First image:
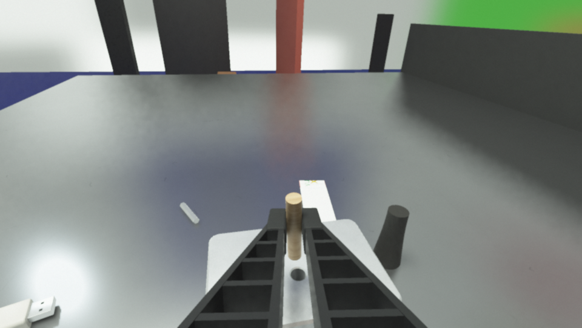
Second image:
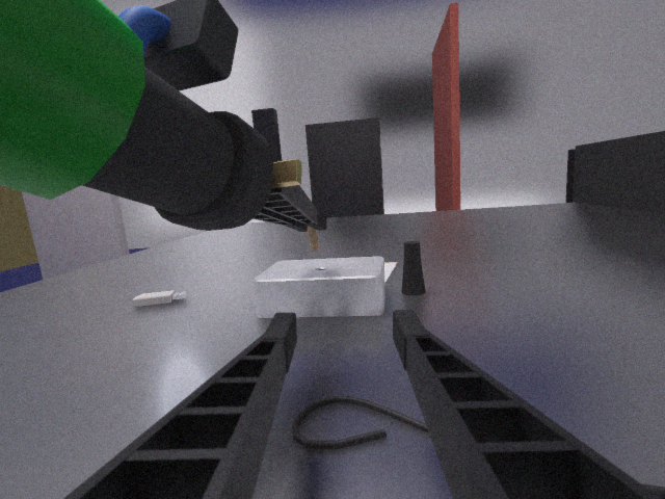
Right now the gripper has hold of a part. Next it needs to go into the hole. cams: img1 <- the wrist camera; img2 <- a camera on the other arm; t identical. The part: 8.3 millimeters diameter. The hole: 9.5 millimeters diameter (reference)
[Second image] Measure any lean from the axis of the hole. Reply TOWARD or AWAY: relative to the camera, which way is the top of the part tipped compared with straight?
TOWARD

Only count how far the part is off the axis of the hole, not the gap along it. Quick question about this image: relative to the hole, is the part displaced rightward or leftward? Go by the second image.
It's displaced leftward.

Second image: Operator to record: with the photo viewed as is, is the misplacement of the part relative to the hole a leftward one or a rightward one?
Leftward

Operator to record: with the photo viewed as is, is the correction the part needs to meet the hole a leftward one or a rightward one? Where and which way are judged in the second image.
Rightward

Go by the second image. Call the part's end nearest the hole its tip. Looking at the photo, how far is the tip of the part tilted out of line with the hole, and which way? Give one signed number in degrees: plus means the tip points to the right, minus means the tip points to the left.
5°

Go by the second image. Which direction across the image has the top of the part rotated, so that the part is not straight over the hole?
Left
